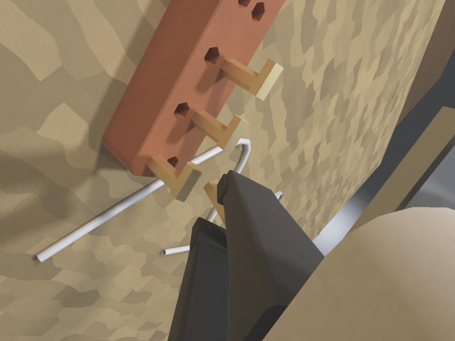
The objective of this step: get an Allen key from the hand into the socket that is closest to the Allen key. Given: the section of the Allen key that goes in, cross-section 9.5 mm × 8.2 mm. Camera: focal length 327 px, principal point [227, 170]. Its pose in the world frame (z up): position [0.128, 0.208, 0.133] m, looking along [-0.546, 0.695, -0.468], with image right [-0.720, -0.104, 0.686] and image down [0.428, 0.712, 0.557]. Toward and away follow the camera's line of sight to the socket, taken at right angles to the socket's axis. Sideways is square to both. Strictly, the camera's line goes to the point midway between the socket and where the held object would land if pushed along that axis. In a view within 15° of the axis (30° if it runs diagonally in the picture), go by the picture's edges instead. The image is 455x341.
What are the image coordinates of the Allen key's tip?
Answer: [211, 184]
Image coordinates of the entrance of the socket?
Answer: [171, 163]
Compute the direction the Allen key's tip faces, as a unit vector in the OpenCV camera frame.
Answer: [-0.47, -0.72, 0.52]
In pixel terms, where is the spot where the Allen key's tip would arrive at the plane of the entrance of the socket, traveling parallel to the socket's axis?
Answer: [176, 154]
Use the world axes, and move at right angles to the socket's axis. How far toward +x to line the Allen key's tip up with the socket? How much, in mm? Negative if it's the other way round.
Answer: 3.5
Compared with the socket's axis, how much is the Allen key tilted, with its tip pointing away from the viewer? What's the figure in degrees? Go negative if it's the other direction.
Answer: 3
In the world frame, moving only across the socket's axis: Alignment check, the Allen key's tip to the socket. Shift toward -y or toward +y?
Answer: +y
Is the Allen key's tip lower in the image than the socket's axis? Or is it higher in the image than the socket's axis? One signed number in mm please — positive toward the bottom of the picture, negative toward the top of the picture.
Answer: -5.6
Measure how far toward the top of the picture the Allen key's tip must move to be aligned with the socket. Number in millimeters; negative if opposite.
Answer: -5.6
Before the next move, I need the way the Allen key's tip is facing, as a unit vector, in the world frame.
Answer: [-0.25, -0.10, -0.96]
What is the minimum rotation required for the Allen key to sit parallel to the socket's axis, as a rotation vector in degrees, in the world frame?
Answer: [6, -15, 0]
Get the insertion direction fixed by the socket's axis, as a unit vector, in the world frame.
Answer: [0.00, 0.00, -1.00]
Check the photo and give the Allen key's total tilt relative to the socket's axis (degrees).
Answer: 16
